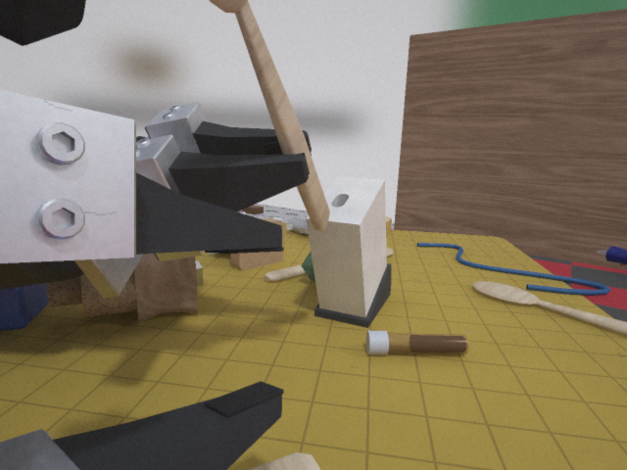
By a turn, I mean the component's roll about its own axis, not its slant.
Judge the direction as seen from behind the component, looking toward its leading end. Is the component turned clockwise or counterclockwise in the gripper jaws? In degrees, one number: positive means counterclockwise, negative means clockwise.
-22

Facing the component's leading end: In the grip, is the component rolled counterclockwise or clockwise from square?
counterclockwise
